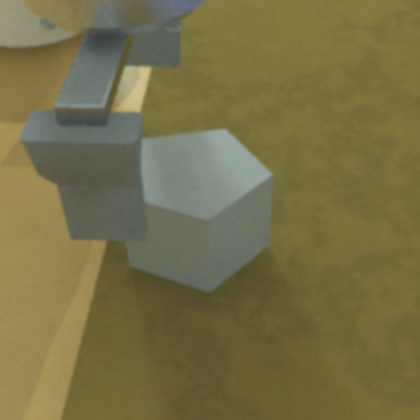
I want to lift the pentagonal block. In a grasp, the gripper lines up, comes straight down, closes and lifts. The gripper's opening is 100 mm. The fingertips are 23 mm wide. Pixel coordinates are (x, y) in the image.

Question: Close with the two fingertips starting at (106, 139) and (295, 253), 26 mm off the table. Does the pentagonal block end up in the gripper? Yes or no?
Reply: Yes
